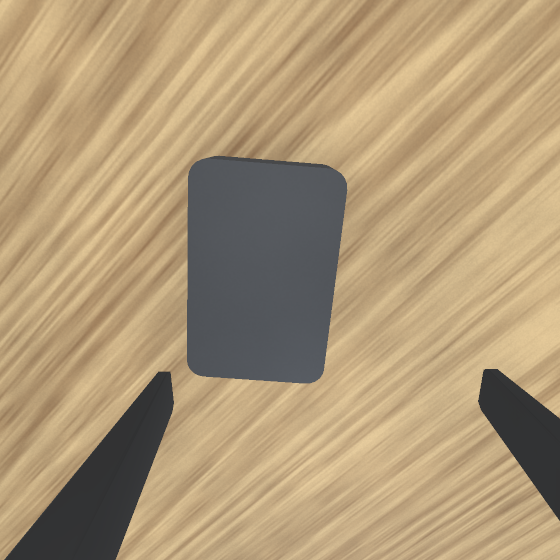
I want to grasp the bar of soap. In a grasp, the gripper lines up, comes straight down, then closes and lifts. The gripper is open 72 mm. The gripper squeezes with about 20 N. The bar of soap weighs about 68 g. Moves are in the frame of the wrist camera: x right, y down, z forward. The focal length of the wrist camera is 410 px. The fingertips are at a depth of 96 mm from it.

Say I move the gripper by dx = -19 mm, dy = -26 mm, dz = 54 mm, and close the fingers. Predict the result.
It's held firmly, and lifts cleanly.

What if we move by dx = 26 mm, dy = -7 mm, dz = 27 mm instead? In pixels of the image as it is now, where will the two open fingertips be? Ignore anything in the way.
[283, 340] and [523, 339]

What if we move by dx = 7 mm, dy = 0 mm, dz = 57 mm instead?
[230, 347] and [424, 346]
